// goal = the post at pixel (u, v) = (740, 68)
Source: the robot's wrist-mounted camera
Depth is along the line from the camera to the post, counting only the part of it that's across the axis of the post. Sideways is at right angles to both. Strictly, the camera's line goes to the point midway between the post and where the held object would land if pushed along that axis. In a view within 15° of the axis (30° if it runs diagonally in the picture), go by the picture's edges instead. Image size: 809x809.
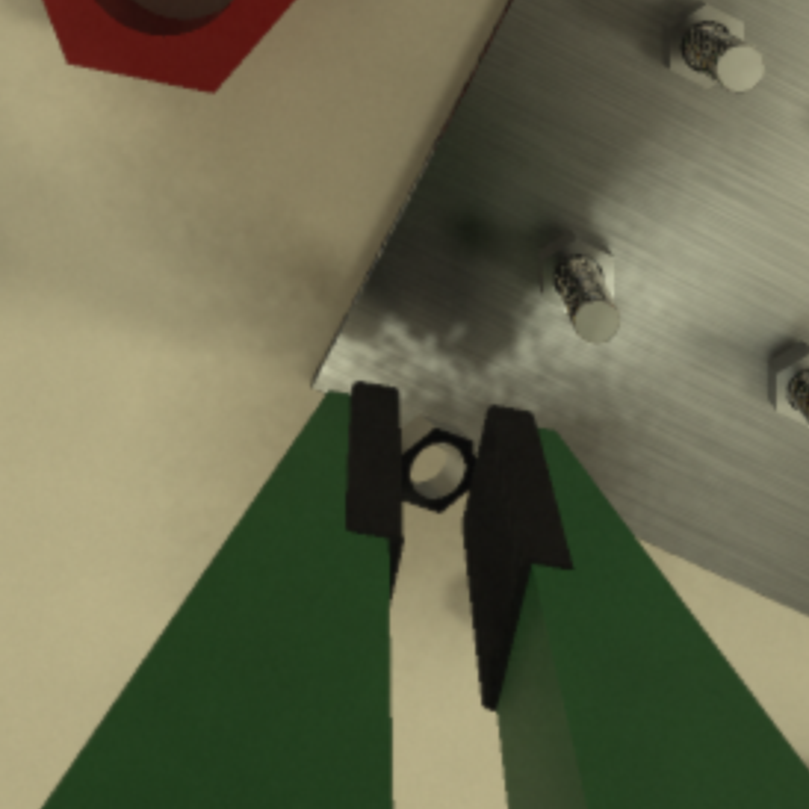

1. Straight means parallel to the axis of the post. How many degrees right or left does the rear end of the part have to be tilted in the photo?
19.6° left.
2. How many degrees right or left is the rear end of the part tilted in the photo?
19.6° right.
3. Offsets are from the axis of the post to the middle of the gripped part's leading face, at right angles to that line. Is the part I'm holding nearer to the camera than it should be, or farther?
It's farther than it should be.
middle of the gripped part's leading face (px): x=421, y=455
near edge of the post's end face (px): x=731, y=46
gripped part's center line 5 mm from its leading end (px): x=437, y=470
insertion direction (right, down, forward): [0.00, -0.26, 0.97]
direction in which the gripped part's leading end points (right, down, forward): [-0.35, -0.20, 0.91]
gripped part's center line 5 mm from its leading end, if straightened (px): x=422, y=473
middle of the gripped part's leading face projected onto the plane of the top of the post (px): x=420, y=432
